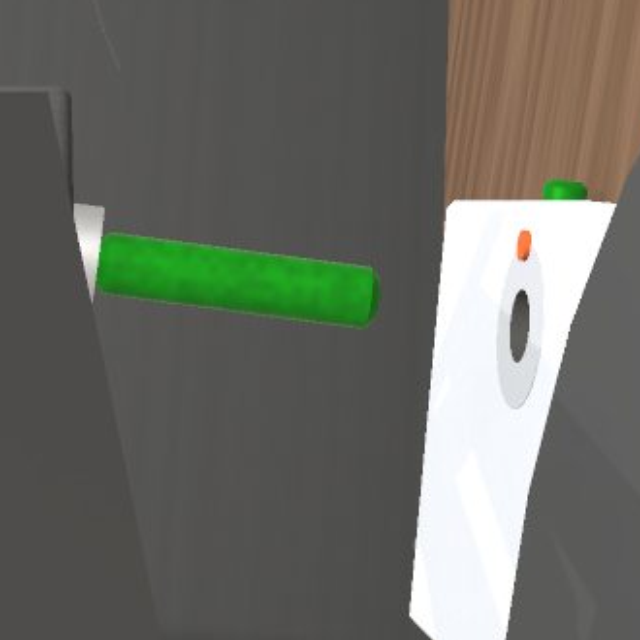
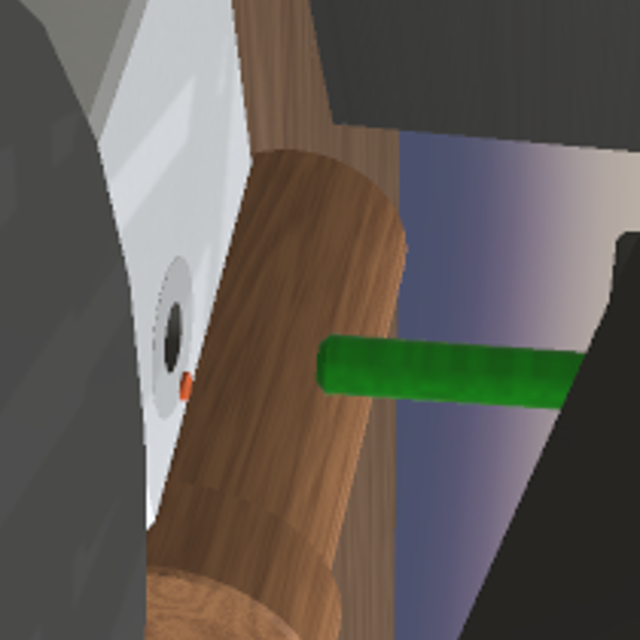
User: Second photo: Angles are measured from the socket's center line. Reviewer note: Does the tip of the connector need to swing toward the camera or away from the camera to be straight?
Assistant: The tip needs to swing 3.3° away from the camera.

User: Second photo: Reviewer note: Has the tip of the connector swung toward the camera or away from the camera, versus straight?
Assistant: The tip has swung 3.3° toward the camera.

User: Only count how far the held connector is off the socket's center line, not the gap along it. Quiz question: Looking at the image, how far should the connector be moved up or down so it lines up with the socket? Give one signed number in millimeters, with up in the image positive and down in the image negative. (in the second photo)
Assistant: +0.8 mm
